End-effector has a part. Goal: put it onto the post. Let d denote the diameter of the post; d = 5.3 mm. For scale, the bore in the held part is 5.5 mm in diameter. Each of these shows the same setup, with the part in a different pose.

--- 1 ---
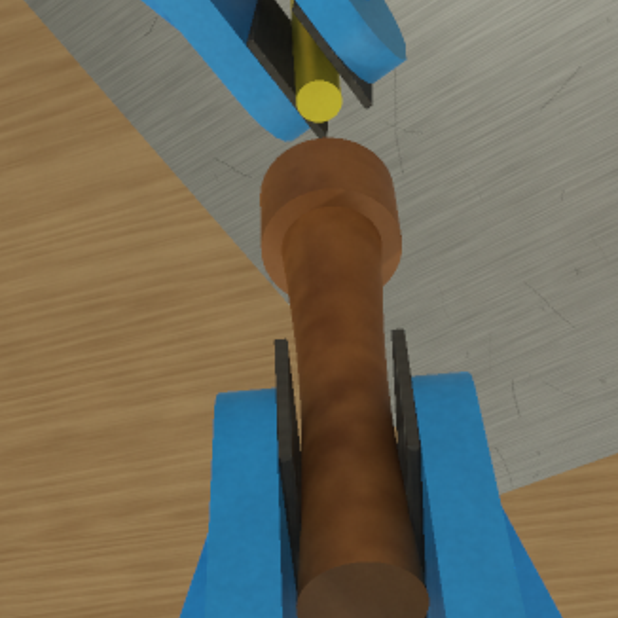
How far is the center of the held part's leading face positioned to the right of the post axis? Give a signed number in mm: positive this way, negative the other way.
0.0
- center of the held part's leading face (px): (327, 195)
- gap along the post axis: 19.6 mm

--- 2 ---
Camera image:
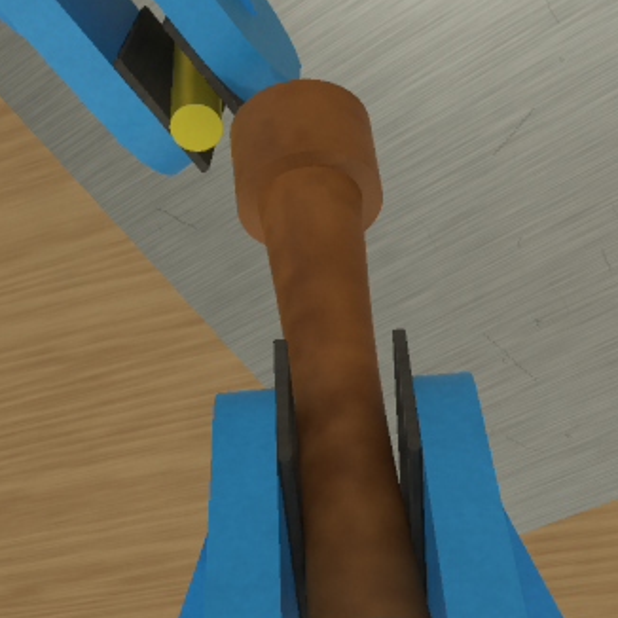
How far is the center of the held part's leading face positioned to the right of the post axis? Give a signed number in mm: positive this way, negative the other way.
+10.4
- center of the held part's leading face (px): (300, 131)
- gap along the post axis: 3.7 mm

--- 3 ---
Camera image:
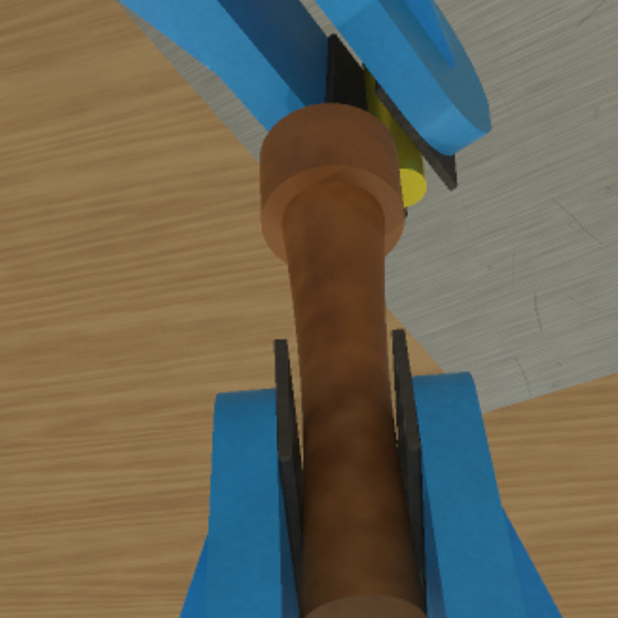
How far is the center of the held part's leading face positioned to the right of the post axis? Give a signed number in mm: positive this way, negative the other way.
-7.3
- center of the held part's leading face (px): (328, 158)
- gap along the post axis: 1.8 mm

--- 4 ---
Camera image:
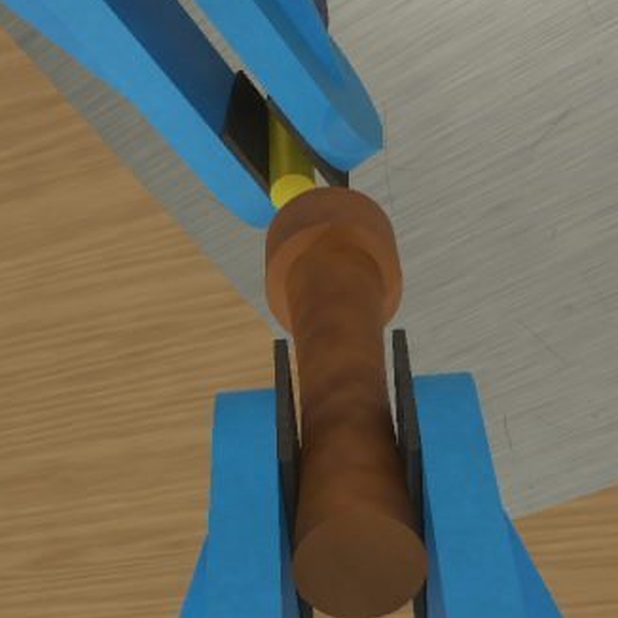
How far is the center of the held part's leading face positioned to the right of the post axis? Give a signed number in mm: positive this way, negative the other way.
+3.6
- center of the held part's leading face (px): (330, 246)
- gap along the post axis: 10.6 mm

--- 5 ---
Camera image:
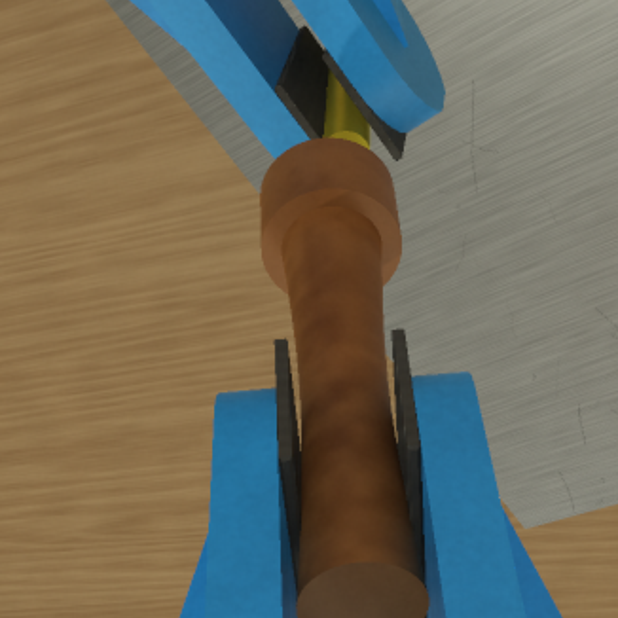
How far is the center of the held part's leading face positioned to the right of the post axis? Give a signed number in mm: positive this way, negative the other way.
-1.7
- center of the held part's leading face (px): (327, 195)
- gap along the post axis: 10.6 mm

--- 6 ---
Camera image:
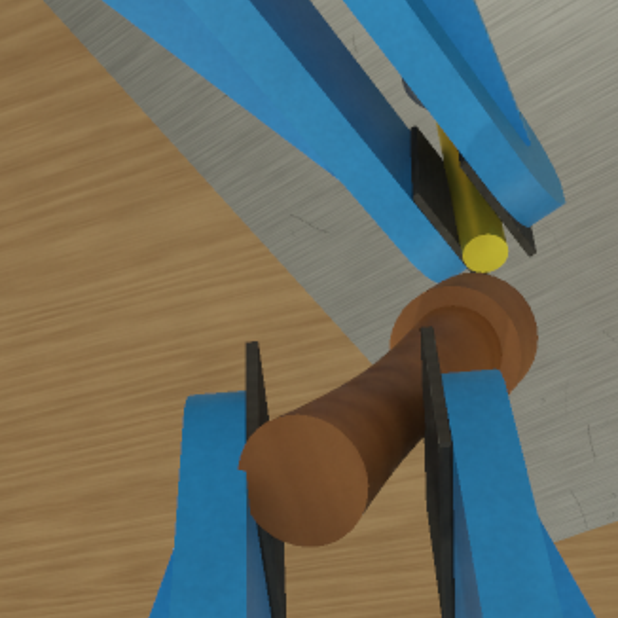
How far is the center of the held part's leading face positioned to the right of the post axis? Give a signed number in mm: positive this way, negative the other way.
-3.0
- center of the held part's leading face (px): (475, 336)
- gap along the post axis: 11.3 mm

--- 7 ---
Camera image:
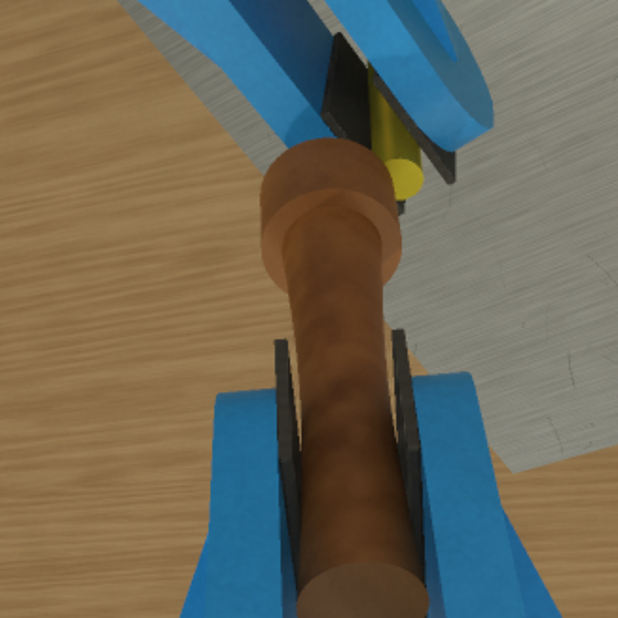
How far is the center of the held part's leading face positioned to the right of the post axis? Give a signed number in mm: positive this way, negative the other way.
-7.5
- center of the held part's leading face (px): (327, 195)
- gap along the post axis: 0.7 mm

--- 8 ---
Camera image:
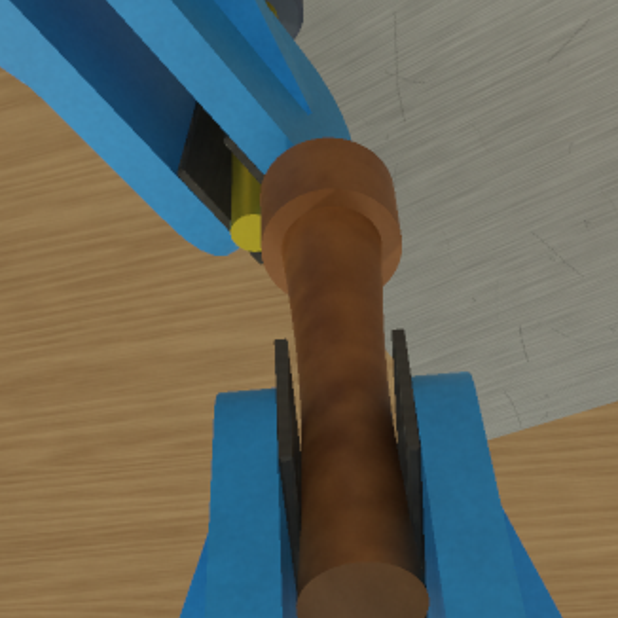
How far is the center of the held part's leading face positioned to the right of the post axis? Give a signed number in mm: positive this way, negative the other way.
+7.8
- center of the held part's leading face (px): (327, 195)
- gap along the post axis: 1.8 mm
